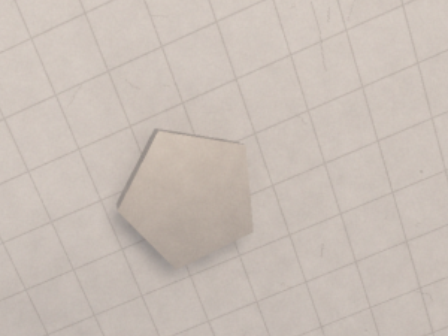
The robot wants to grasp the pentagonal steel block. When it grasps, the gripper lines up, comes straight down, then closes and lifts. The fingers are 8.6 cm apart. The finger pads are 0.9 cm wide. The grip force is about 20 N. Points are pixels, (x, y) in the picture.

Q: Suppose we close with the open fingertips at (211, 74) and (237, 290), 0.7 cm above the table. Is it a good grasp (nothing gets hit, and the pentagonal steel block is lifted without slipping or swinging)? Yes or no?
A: Yes
